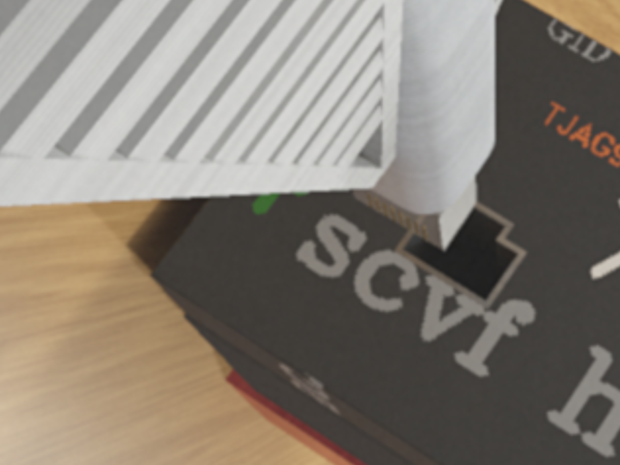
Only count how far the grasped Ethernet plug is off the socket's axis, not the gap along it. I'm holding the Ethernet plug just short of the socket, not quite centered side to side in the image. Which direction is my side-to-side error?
Leftward.
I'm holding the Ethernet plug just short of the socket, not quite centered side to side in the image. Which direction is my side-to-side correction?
Rightward.
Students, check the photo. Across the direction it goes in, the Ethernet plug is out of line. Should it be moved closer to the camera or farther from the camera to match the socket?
Closer
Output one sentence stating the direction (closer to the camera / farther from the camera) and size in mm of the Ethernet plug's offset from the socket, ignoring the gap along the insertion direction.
The Ethernet plug is 1.0 mm farther from the camera.
